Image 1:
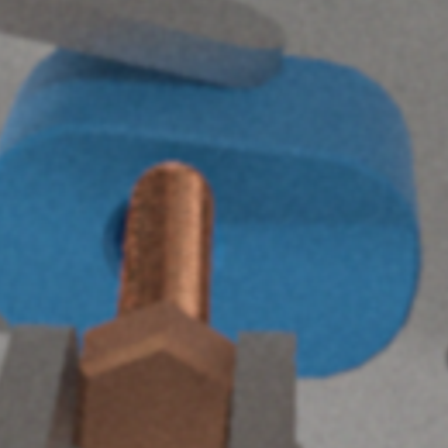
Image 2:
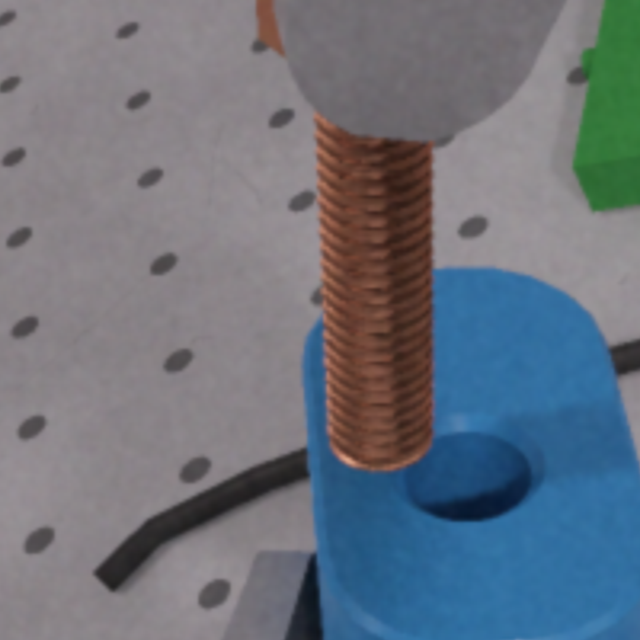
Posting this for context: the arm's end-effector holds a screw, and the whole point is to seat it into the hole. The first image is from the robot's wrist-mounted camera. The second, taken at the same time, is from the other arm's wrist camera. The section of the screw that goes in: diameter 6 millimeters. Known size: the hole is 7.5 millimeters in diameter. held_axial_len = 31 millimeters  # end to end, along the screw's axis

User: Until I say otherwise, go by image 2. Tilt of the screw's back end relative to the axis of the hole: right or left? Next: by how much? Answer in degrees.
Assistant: Right, 1 deg
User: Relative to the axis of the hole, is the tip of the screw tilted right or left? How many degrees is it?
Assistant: Left, 1 deg
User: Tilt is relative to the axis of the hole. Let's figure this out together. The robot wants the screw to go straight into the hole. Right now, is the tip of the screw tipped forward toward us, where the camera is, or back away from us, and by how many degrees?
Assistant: Forward toward us, 2 degrees.
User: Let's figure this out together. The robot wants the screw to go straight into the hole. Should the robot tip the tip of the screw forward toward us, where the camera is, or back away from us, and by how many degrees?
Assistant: Back away from us, 2 degrees.
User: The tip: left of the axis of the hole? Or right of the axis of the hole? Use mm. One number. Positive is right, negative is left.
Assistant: -4.8
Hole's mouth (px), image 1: [163, 245]
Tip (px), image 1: [172, 198]
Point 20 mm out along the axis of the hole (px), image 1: [141, 375]
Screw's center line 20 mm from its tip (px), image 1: [161, 332]
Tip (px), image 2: [381, 440]
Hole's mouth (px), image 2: [467, 466]
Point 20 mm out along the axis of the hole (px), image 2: [466, 181]
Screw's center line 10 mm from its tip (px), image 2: [378, 297]
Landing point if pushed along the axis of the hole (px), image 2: [382, 470]
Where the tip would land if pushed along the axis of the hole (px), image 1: [174, 186]
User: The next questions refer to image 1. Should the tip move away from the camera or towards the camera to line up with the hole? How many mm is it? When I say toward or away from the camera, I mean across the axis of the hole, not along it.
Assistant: Away, 4.8 mm
